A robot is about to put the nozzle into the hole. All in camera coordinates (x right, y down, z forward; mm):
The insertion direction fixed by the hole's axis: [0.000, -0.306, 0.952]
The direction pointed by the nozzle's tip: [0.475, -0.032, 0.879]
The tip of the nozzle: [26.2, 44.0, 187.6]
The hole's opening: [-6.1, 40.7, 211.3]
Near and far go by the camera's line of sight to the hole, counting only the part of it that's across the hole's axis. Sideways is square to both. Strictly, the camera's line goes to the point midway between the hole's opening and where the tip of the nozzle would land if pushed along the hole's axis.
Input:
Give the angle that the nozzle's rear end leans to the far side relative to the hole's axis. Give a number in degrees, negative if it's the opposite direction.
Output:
-19
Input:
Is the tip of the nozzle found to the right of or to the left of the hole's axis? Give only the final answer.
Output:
right
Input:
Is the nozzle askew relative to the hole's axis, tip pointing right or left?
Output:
right
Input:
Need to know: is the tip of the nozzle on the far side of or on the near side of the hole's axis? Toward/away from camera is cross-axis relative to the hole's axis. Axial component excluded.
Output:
near side
